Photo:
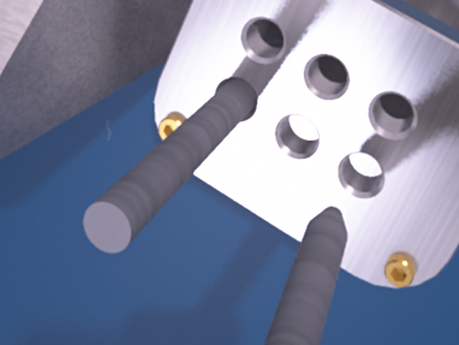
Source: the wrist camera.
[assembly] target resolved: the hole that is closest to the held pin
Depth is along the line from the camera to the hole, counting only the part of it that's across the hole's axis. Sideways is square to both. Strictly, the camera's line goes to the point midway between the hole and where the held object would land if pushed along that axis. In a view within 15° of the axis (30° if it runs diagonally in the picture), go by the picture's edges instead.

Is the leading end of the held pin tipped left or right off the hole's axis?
Left

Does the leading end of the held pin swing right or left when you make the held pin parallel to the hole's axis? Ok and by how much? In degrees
6 degrees right

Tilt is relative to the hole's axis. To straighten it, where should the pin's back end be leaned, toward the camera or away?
It should be leaned toward the camera.

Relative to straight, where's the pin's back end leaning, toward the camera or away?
It's leaning away from the camera.

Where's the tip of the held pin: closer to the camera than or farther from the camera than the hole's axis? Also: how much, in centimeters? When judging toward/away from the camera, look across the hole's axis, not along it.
0.3 cm farther
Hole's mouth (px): [360, 175]
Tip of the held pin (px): [332, 214]
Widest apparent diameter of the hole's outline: 42 px
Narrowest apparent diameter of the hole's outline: 36 px
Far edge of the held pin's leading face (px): [329, 221]
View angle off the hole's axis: 34 degrees
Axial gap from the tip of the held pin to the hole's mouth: 0.7 cm
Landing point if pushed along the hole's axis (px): [346, 185]
